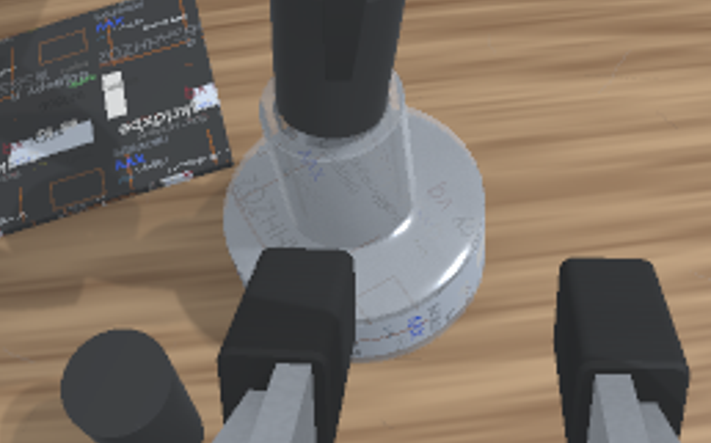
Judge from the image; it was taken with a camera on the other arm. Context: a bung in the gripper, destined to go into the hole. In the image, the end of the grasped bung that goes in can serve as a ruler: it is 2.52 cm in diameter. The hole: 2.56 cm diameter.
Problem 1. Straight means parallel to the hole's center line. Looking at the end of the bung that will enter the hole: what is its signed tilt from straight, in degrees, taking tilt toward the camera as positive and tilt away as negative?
6.6°
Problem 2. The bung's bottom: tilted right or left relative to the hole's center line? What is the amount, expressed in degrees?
11.1° left
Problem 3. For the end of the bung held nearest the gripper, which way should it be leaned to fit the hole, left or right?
left
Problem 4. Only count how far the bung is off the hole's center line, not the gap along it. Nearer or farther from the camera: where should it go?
farther
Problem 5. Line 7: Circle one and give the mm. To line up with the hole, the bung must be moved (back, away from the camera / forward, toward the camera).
Back, away from the camera, 5.1 mm
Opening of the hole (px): [330, 100]
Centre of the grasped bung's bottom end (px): [330, 99]
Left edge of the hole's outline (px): [273, 112]
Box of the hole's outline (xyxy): [273, 56, 388, 147]
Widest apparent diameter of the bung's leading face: 110 px
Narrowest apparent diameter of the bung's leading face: 74 px
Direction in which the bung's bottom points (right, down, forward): [-0.13, 0.66, 0.74]
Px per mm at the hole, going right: 4.6
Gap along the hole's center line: 6.3 mm
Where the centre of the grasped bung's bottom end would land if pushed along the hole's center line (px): [334, 118]
